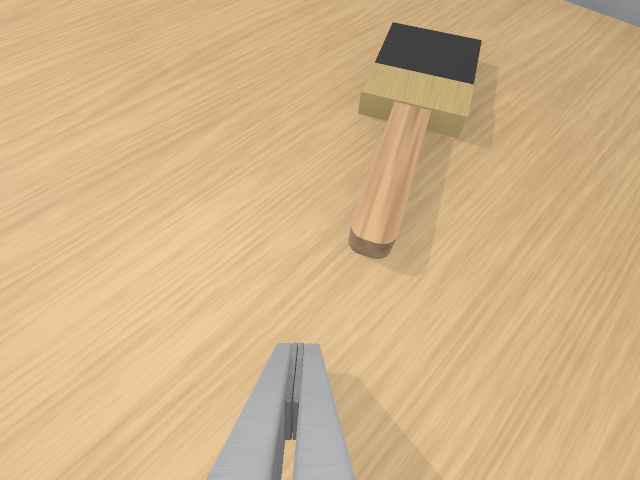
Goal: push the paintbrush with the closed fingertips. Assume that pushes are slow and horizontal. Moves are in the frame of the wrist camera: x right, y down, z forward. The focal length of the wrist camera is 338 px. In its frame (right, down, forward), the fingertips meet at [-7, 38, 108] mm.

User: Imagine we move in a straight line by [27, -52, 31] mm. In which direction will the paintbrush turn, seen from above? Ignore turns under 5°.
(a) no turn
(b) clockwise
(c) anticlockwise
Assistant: a
